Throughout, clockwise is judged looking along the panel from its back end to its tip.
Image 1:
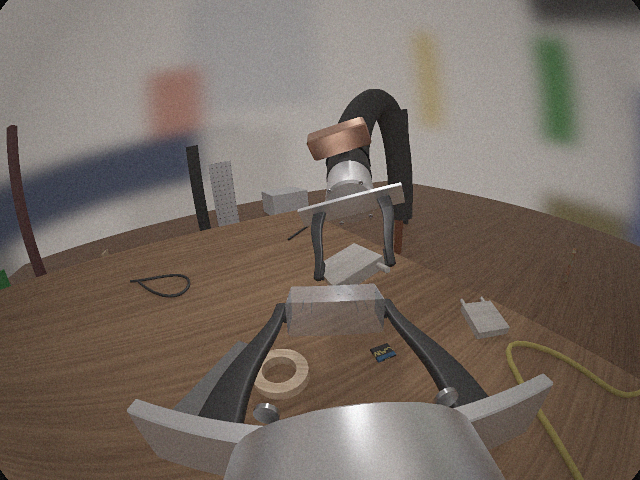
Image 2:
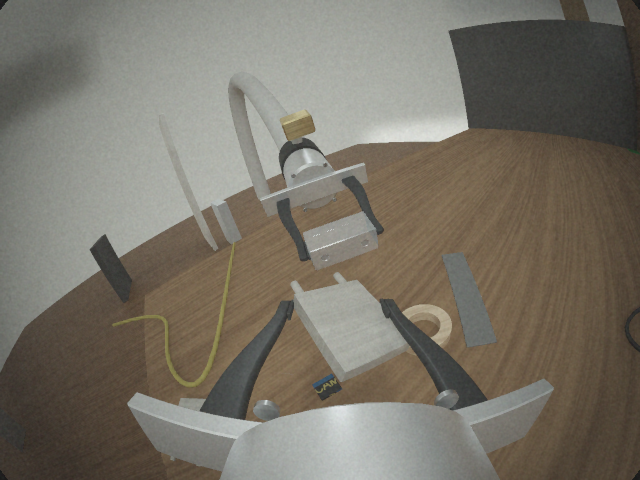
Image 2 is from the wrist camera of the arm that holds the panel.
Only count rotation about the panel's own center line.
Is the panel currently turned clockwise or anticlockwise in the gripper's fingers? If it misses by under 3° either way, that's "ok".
clockwise
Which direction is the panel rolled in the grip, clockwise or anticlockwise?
clockwise
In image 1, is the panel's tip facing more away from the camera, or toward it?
toward
